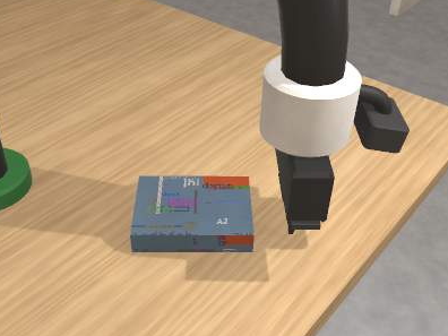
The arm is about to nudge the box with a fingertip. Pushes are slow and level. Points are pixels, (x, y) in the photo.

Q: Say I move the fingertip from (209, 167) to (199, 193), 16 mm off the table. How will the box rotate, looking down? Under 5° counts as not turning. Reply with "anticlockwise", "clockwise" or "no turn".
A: no turn
